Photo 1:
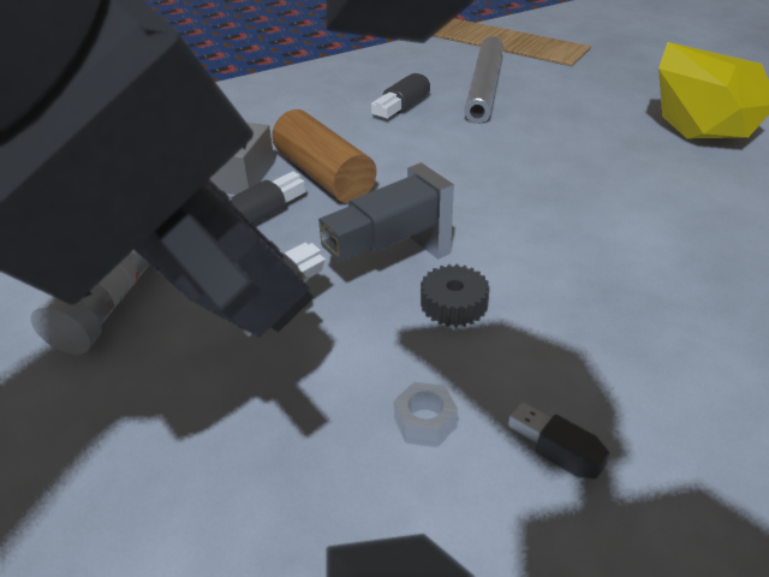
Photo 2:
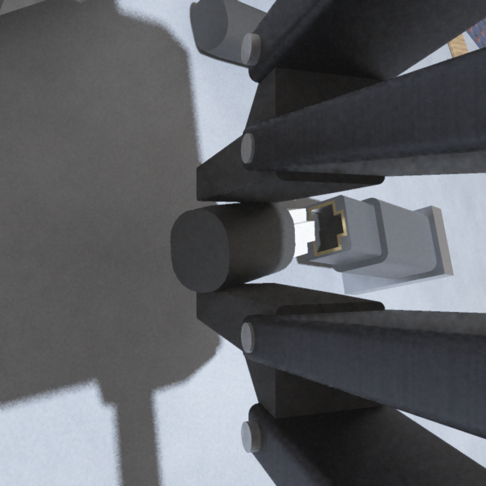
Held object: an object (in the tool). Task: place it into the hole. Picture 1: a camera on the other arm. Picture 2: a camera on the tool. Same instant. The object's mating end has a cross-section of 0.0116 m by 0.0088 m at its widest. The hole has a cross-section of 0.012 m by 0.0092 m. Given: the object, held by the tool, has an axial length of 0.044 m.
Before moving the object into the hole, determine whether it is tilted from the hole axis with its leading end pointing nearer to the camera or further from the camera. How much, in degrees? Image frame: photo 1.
further, 17 deg
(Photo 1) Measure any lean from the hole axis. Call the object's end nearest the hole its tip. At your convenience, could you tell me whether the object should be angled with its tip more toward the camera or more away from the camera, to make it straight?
Toward
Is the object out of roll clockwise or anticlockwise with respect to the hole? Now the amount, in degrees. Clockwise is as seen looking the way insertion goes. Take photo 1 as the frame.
clockwise, 14 deg
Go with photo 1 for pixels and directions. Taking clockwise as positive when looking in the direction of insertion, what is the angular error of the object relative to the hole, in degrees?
14°
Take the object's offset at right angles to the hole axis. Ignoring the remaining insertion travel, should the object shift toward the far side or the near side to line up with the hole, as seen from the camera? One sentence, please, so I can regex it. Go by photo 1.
It should shift toward the near side.
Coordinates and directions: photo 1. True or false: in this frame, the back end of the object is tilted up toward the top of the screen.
False
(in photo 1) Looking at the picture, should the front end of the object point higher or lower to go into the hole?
lower
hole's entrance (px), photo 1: (329, 240)
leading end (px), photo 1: (314, 256)
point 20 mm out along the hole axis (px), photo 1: (286, 259)
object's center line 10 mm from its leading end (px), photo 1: (296, 265)
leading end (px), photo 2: (295, 230)
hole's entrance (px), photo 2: (324, 228)
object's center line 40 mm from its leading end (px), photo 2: (209, 249)
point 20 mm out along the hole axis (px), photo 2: (278, 217)
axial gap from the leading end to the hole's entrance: 8.2 mm
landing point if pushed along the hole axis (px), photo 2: (313, 234)
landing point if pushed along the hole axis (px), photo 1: (331, 248)
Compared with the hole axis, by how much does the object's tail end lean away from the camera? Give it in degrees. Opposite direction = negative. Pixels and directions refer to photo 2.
-14
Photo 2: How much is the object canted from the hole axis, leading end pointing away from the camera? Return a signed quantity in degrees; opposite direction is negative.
14
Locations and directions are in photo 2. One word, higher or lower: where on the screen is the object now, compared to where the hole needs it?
lower
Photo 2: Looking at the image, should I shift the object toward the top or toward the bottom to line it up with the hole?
Shift it toward the top of the image.
